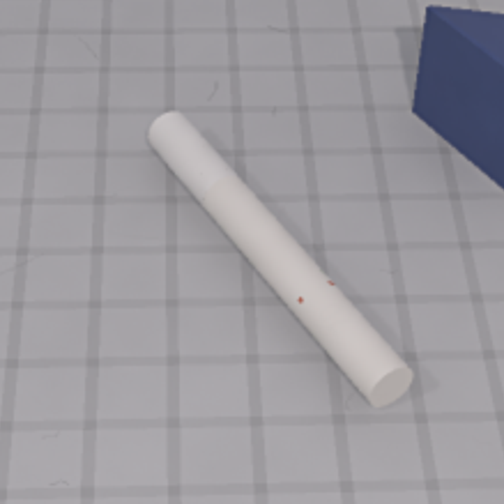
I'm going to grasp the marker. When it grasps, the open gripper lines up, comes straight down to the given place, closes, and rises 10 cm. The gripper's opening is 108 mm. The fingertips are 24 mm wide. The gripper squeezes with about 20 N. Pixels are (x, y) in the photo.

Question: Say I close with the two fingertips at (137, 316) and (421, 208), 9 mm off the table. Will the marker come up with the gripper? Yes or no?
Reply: Yes
